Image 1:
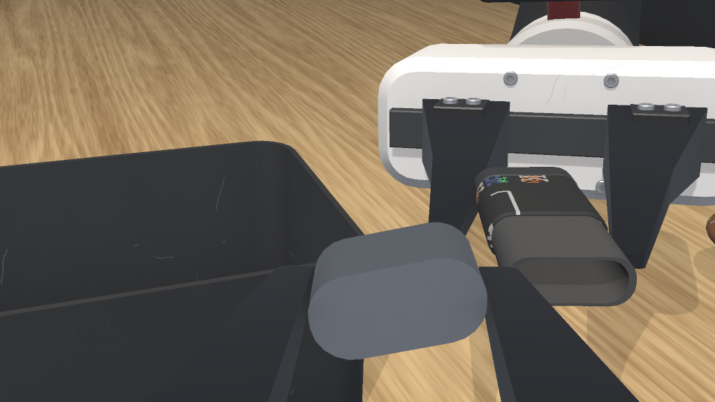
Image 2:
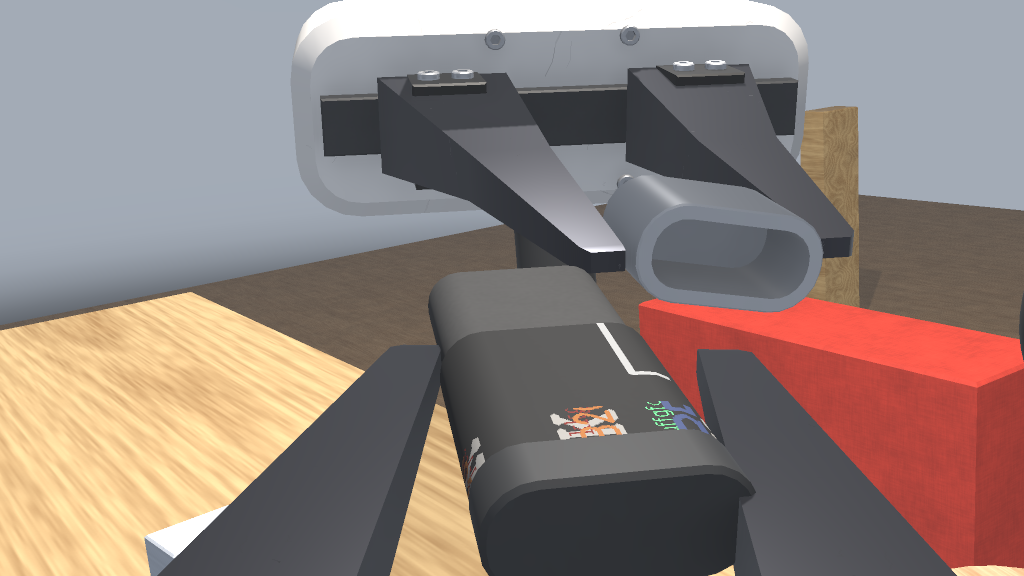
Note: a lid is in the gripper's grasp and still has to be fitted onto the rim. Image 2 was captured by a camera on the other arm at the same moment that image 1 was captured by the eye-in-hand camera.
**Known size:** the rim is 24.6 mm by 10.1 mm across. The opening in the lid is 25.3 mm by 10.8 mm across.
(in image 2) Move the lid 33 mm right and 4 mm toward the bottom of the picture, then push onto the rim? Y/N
No. That move goes the wrong way. Swing the lid's tail end 3° right, pivoting on its leading end. Roll it 11° clockwise, as seen from its tail end. Move the lid 33 mm left and 4 mm toward the bottom of the picture. Then guide it straight on.
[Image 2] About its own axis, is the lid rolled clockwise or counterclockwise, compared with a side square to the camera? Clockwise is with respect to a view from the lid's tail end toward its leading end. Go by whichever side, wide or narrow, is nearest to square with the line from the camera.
clockwise
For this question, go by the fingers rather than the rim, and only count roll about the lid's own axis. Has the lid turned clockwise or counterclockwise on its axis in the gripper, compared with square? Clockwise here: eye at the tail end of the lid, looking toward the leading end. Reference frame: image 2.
counterclockwise
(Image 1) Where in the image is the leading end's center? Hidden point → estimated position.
(393, 268)
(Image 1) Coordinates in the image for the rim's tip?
(570, 281)
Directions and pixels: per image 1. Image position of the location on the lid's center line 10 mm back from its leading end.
(395, 290)
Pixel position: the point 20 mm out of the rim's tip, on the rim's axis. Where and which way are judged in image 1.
(595, 330)
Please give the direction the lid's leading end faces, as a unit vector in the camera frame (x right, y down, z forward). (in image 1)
[0.01, -0.30, 0.95]
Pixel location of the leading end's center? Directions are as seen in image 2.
(731, 259)
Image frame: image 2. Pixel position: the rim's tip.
(513, 302)
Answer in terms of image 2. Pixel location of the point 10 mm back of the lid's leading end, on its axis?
(707, 240)
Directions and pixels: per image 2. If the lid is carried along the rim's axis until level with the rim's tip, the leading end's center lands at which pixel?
(736, 264)
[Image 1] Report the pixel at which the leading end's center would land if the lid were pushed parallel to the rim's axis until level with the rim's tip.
(394, 263)
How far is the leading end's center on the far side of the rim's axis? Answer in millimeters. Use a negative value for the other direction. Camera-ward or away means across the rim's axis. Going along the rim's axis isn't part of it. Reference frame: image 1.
-12
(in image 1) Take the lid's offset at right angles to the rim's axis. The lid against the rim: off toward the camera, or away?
toward the camera
